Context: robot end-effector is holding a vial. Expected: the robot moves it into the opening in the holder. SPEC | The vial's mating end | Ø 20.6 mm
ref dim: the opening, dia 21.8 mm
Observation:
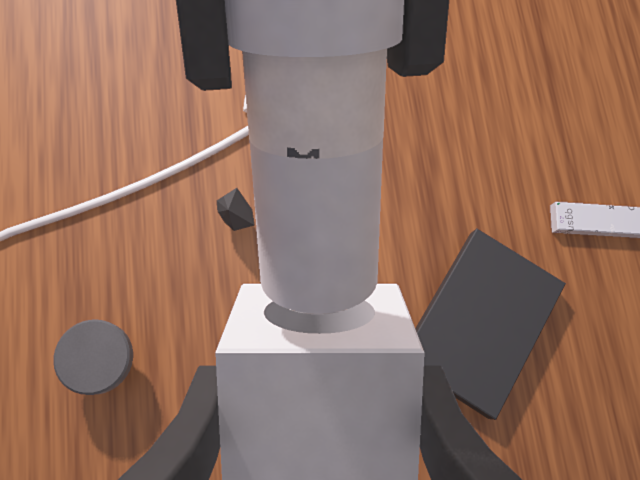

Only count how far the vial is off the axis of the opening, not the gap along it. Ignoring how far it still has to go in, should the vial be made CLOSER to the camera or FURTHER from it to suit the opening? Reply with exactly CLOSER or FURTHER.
FURTHER
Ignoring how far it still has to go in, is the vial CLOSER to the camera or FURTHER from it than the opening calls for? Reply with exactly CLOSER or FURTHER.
CLOSER
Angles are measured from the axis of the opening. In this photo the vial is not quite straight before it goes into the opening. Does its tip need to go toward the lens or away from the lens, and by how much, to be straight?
Toward the lens, 14.5°
